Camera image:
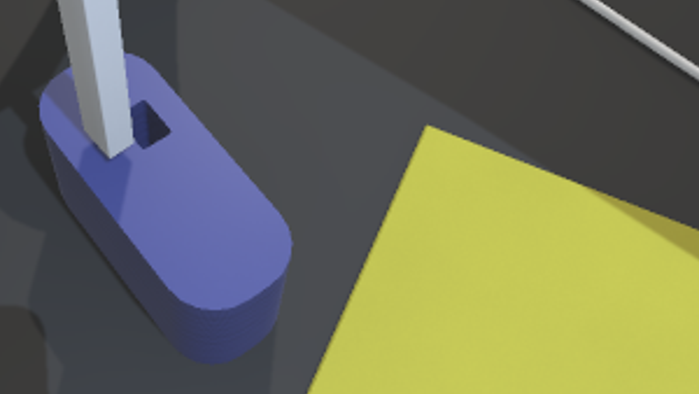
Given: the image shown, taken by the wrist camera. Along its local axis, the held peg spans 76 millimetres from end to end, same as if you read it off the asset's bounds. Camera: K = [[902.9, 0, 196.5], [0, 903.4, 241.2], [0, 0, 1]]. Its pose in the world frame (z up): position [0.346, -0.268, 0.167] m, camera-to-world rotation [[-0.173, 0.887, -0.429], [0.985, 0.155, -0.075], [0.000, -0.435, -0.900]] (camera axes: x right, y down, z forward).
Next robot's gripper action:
Turn the held peg 3.0° clockwise, as seen from its rear end. Move the held peg 6.5 mm to the right and 3.4 mm away from the viewer. Then guide it straight in.
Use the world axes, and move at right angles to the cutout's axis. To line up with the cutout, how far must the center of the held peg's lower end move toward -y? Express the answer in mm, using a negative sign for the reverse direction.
-5.1
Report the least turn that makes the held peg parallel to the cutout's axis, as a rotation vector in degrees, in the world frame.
[0, 0, 0]
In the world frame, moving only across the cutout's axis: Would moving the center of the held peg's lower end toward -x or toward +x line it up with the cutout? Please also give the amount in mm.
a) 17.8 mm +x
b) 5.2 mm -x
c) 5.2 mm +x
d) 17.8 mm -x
b
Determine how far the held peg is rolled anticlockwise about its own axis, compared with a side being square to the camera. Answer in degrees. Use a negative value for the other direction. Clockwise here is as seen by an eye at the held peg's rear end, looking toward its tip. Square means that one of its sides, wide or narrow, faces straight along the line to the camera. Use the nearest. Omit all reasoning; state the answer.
28.9
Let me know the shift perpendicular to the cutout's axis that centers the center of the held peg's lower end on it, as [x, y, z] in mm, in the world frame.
[-5.2, 5.1, 0.0]
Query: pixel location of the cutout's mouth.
x=143, y=124
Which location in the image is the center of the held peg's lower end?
x=109, y=136
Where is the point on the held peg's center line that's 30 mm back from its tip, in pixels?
x=91, y=26
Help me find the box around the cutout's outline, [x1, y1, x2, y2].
[115, 98, 172, 150]
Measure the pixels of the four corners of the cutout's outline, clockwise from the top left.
x=115, y=116, x=144, y=98, x=172, y=132, x=143, y=150
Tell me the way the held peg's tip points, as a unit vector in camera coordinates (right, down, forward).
[0.00, 0.44, 0.90]
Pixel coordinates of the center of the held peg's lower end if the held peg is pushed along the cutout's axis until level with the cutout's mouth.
x=110, y=144
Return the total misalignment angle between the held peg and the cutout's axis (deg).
0.0°
